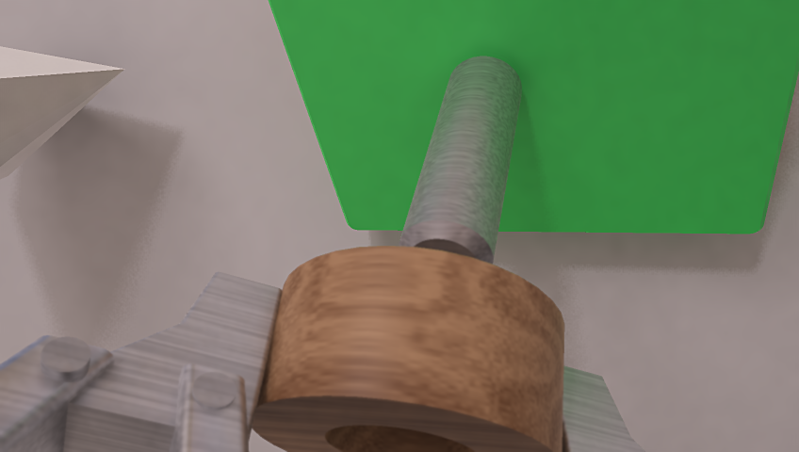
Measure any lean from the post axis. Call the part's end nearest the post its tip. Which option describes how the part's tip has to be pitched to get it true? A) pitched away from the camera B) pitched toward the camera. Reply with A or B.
A

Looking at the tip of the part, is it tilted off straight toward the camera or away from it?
Toward

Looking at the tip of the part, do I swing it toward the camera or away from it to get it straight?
Away

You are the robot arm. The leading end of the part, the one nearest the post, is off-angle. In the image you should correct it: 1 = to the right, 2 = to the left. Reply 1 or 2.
1

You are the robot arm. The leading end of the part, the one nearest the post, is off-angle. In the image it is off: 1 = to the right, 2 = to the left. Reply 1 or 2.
2

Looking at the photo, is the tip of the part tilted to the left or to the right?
To the left.

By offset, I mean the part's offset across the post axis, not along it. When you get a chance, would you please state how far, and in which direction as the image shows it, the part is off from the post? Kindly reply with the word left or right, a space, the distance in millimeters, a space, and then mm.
left 1.3 mm

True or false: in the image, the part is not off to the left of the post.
False

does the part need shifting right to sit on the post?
yes

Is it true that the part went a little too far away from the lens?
No

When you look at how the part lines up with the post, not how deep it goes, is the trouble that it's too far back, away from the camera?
No

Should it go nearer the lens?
No
